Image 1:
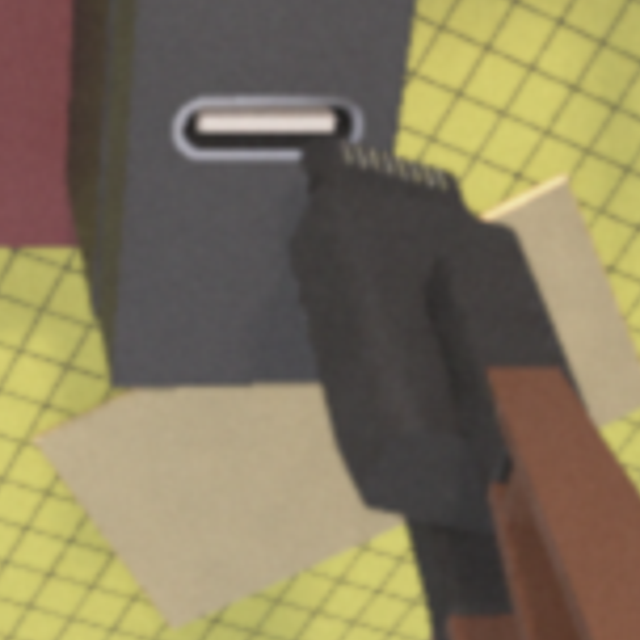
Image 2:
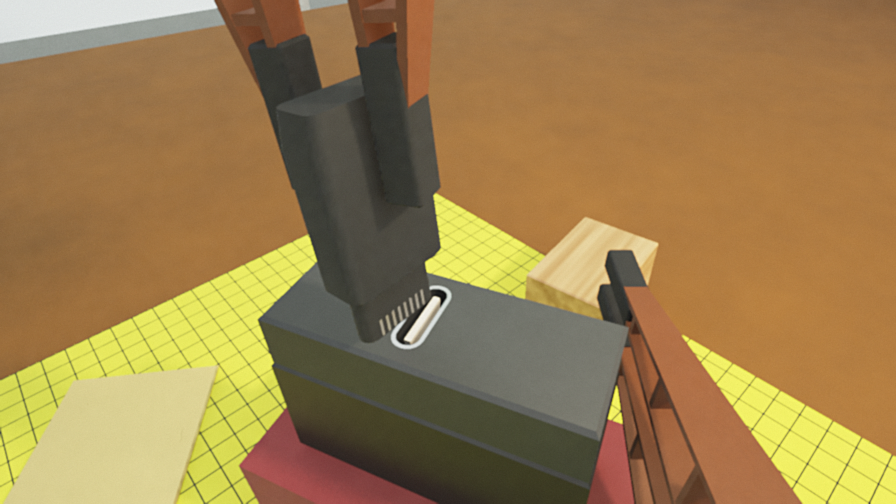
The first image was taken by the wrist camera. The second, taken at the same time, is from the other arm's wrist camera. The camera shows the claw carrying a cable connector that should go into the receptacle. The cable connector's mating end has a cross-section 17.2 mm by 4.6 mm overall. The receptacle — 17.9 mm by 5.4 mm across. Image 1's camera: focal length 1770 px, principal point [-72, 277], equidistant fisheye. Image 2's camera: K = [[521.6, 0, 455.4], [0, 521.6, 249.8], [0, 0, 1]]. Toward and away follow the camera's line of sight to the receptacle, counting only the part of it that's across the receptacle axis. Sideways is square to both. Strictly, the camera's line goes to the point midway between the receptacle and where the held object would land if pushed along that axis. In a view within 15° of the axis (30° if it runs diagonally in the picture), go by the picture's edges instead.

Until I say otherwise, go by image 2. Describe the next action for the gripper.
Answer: Swing the cable connector's rear end 4 degrees to the right and 5 degrees toward the viewer, pivoting on its tip. Turn it 17 degrees anticlockwise, as seen from its rear end. Move the cable connector 5.2 mm to the right and 7.9 mm away from the viewer. Then slide it straight in.
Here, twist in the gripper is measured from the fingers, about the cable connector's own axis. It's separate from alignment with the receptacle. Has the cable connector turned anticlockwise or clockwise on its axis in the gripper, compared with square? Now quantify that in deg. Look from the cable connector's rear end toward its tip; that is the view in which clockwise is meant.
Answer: 17 degrees clockwise
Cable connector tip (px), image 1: [379, 170]
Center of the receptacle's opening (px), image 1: [268, 127]
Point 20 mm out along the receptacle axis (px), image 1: [311, 233]
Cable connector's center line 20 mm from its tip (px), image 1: [423, 301]
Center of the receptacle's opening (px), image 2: [422, 315]
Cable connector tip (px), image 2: [396, 316]
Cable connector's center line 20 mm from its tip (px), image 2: [376, 226]
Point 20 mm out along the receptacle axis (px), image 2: [415, 240]
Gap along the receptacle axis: 8.5 mm
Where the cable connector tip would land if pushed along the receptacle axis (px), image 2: [400, 346]
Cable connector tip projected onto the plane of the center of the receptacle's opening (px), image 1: [358, 127]
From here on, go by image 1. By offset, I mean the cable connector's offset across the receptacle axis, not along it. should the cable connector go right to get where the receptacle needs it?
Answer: no
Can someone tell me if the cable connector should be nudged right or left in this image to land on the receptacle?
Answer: It should be nudged left.
